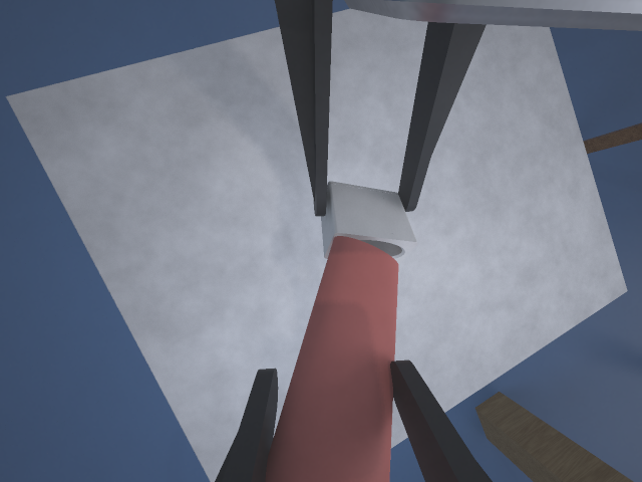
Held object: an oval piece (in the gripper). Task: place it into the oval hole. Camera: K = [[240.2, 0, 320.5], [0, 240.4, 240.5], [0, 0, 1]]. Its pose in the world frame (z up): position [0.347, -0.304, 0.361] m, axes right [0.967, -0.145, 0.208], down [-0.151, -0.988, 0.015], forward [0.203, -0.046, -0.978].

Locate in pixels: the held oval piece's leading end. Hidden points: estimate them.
(366, 252)

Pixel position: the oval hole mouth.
(370, 250)

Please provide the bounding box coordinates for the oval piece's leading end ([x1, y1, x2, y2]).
[333, 236, 398, 268]

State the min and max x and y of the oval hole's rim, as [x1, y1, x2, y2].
[335, 241, 402, 259]

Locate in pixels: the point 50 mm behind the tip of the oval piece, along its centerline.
(345, 381)

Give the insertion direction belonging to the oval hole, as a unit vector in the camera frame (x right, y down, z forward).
[-0.06, -0.78, 0.63]

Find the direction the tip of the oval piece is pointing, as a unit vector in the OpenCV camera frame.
[0.25, -0.71, 0.66]

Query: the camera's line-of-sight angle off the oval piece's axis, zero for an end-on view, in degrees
49°

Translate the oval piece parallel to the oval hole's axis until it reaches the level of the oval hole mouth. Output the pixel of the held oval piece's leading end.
(364, 243)

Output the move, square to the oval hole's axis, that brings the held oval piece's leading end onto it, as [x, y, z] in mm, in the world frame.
[3.6, -3.9, -3.5]

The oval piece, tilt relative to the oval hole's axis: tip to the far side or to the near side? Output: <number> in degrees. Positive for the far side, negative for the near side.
9

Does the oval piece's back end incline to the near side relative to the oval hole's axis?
yes

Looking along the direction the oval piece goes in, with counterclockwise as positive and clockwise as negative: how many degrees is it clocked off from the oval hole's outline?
-7°

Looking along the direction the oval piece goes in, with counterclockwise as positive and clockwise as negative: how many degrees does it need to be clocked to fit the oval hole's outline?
7°

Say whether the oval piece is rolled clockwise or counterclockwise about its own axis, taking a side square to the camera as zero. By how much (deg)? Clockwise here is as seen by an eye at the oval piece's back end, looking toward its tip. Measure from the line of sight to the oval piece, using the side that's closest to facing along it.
clockwise, 23°

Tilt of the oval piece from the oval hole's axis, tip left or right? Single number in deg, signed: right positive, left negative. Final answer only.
16

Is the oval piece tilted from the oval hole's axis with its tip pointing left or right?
right

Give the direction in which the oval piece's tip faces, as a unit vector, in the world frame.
[0.48, 0.63, -0.61]

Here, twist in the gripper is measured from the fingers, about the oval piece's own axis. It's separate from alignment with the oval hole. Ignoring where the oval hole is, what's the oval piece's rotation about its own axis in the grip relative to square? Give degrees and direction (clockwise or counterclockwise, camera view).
21° clockwise

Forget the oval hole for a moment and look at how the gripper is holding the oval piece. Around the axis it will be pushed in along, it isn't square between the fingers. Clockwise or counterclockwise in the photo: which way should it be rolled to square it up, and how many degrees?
counterclockwise, 21 degrees

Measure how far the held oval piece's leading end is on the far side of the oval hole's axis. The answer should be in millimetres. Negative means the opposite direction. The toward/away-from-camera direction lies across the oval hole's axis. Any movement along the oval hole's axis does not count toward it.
-6.1

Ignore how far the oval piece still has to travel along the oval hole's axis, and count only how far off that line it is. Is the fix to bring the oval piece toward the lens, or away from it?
Away from the lens, 6.1 mm.

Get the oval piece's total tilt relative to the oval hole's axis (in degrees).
18°
